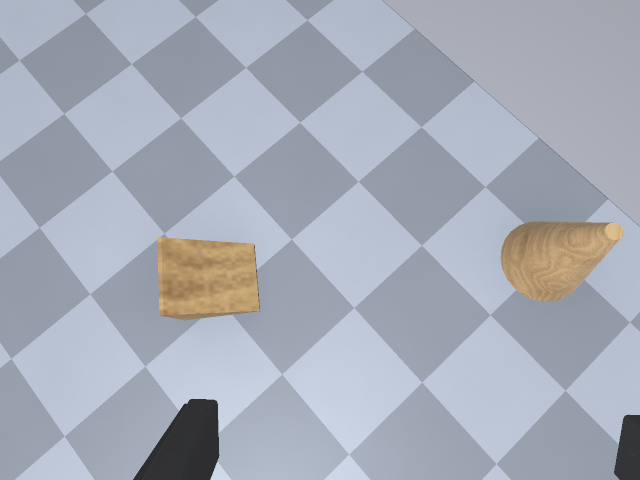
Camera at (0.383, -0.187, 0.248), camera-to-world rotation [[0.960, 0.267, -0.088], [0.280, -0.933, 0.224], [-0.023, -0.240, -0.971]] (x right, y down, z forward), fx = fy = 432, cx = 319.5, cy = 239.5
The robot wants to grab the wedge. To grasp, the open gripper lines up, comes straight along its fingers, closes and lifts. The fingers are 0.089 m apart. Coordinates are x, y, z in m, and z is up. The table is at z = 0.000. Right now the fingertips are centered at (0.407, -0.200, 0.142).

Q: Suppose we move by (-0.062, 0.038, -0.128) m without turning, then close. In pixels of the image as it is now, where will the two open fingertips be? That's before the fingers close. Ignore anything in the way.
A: (193, 280) and (356, 284)

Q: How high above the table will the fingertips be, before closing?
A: 0.014 m

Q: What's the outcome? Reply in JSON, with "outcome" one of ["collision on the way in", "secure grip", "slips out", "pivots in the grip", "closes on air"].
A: {"outcome": "collision on the way in"}

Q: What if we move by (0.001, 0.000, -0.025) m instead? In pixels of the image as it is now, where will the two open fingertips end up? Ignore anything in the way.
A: (245, 414) and (564, 426)
